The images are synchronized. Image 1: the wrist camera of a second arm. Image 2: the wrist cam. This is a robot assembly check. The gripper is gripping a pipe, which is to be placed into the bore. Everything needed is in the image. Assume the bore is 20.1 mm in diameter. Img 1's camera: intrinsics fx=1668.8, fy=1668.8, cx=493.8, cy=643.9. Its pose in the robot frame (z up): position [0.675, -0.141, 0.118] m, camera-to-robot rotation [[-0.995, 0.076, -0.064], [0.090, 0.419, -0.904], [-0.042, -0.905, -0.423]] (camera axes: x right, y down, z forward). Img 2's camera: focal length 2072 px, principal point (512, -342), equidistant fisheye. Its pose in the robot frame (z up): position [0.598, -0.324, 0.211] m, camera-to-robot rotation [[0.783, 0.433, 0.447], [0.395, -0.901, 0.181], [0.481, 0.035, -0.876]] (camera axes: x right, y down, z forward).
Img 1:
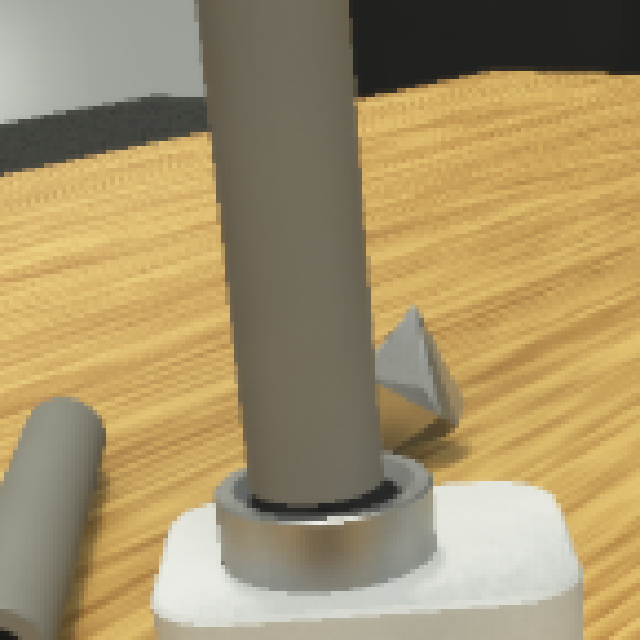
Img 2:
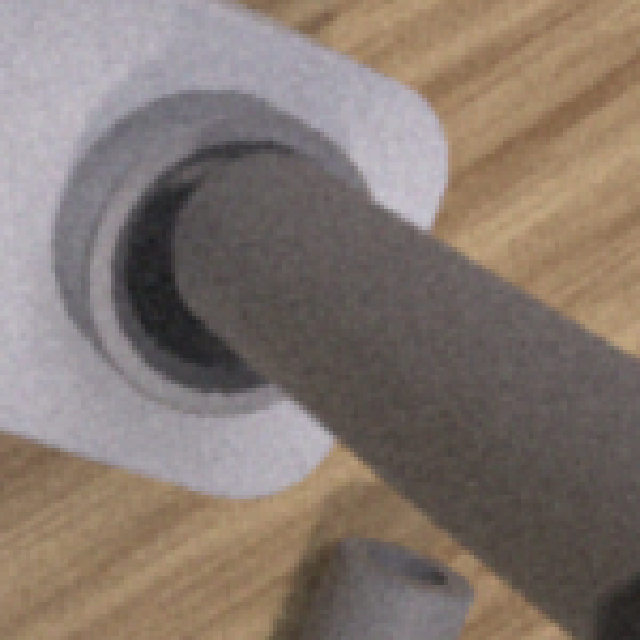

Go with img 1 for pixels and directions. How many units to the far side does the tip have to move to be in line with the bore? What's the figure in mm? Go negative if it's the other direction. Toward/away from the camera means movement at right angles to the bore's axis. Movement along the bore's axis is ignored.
+3
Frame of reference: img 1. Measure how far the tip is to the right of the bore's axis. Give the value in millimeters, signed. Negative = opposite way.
-1
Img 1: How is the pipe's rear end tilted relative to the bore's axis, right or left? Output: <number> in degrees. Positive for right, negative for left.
0
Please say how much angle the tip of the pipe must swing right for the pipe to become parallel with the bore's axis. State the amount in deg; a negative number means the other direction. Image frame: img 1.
0
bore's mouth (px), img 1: (323, 482)
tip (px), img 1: (316, 481)
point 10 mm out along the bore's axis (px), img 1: (316, 409)
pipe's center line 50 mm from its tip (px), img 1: (279, 77)
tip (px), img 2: (264, 246)
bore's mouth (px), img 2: (238, 268)
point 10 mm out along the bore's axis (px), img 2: (281, 303)
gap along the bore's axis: 1 mm
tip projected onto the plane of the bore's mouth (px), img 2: (259, 241)
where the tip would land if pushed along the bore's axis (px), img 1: (317, 490)
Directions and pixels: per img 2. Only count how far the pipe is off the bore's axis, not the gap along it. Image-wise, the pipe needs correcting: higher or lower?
Lower
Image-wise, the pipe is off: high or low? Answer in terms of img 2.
High
